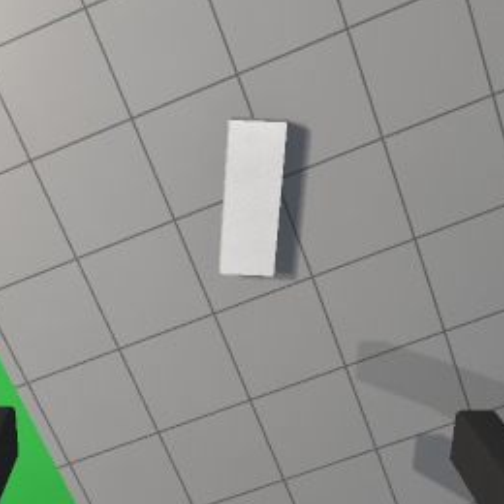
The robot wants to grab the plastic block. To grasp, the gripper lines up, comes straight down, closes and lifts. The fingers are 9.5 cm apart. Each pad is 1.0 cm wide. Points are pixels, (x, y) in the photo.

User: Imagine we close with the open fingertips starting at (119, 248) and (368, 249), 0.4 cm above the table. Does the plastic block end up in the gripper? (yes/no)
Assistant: yes
